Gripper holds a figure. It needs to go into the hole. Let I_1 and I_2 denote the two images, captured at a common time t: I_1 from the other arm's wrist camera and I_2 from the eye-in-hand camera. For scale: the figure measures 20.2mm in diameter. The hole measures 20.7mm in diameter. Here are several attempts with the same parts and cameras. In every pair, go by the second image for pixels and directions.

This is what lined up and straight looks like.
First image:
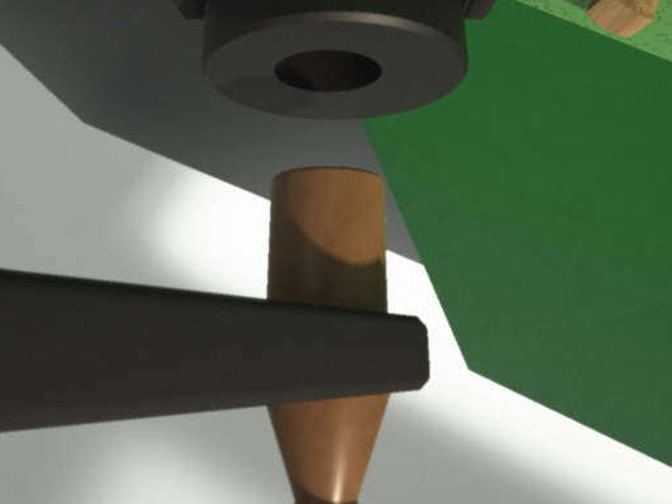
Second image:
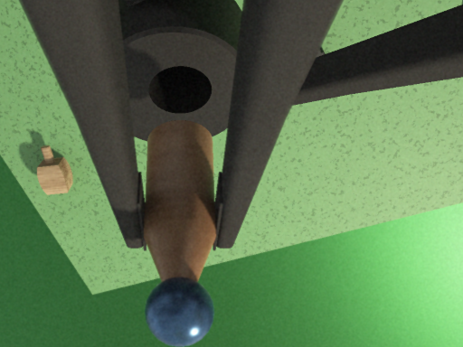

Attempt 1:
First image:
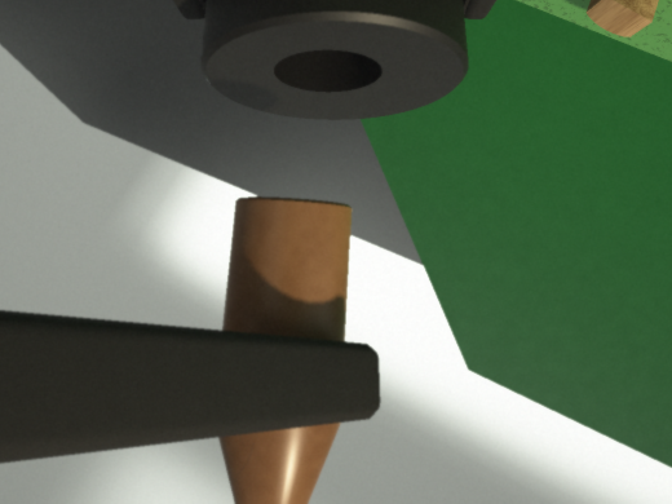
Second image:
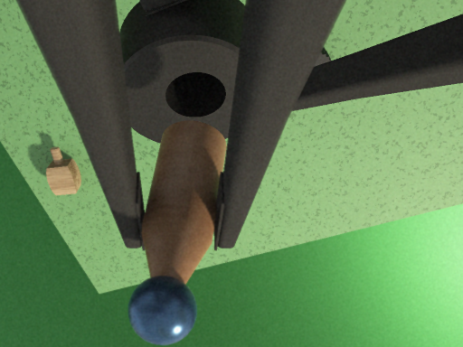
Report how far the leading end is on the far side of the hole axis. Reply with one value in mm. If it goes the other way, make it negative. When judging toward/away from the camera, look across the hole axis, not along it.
-6
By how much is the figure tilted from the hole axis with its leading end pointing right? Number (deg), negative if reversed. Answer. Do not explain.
9
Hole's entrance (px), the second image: (195, 95)
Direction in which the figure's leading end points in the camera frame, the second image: [0.17, -0.89, 0.42]
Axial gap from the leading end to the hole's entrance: 25 mm

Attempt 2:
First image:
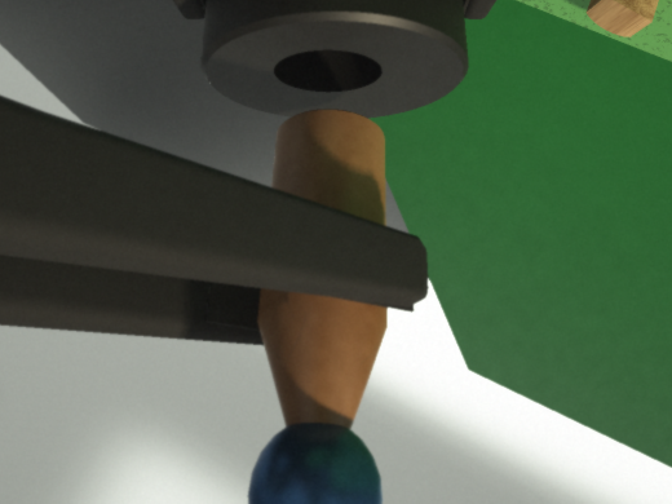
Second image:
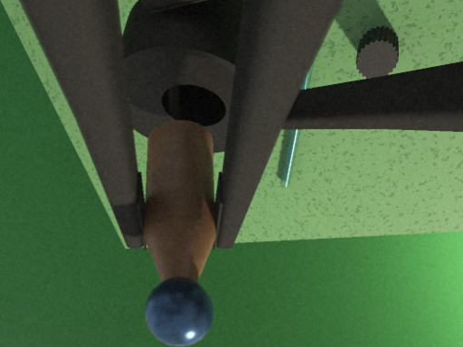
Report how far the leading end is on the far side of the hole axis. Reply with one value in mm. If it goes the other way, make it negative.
2
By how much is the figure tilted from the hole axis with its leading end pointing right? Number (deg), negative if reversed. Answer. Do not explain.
-11
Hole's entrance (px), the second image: (193, 106)
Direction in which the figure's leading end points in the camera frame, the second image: [0.01, -0.90, 0.43]
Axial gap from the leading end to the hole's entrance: 12 mm

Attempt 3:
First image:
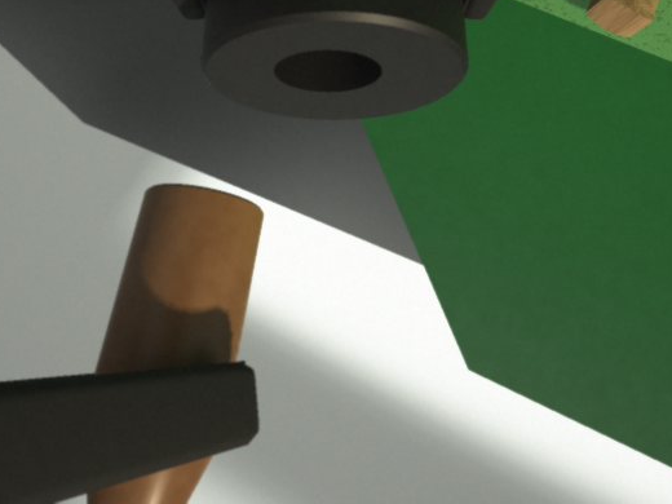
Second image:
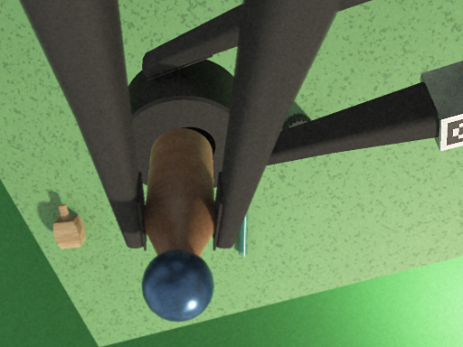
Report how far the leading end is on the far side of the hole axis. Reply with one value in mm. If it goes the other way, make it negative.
-21
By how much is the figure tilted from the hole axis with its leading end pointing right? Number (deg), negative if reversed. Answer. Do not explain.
0
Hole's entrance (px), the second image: (189, 147)
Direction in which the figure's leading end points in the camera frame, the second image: [0.04, -0.74, 0.67]
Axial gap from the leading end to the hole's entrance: 26 mm

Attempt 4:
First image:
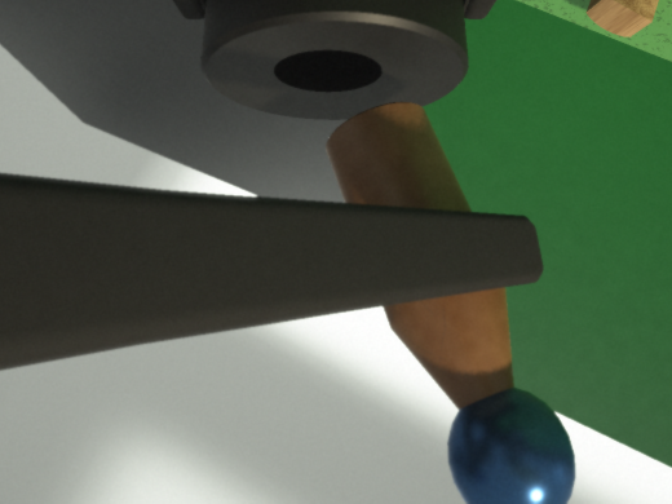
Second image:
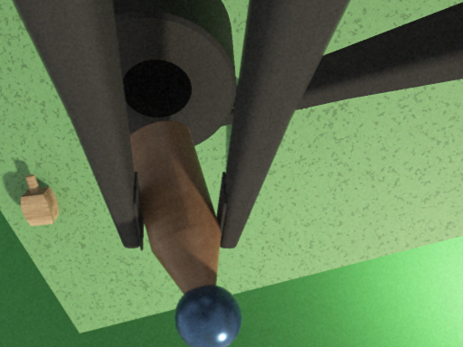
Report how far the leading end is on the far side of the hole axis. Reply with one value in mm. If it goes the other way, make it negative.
10
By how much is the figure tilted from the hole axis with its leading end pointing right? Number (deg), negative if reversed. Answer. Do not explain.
-16
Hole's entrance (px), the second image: (156, 90)
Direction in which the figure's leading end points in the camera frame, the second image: [-0.25, -0.93, 0.28]
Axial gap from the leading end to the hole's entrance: 10 mm
